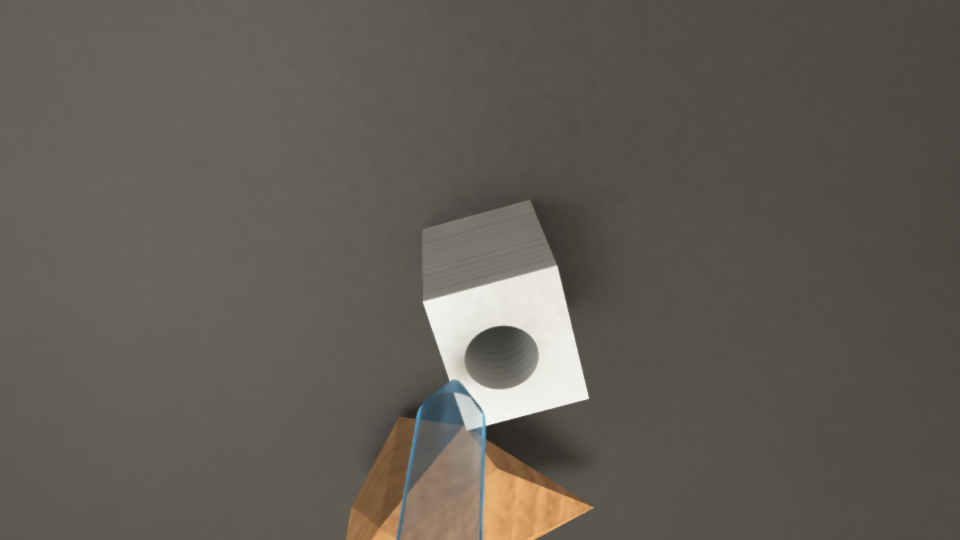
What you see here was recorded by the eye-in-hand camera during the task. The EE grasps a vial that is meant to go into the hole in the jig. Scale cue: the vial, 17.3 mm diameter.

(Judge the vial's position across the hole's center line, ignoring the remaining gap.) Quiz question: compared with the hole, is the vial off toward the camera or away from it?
Away from it

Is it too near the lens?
No

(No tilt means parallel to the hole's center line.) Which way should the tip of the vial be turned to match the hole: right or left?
Left

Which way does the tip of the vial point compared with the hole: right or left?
Right

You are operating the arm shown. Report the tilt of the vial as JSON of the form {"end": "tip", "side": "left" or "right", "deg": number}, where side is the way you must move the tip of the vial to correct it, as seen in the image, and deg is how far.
{"end": "tip", "side": "left", "deg": 5}

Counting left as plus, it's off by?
13.9 mm

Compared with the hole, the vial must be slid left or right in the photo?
Right
